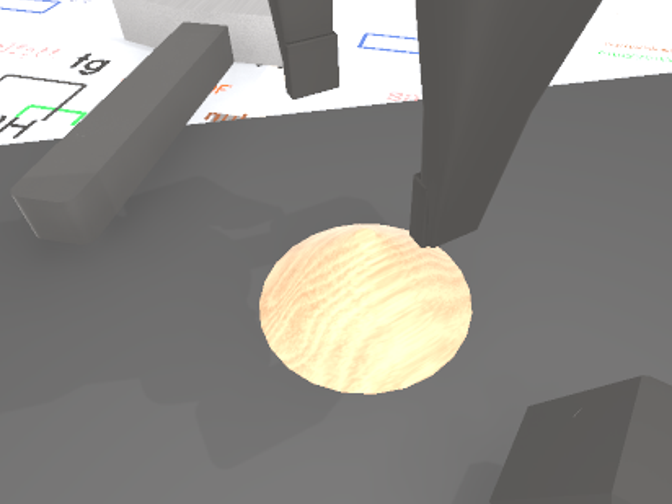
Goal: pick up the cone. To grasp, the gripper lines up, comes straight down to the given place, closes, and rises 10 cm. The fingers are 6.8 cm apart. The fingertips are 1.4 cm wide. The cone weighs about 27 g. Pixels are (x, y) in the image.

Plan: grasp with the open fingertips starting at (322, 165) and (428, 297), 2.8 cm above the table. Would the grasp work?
No.
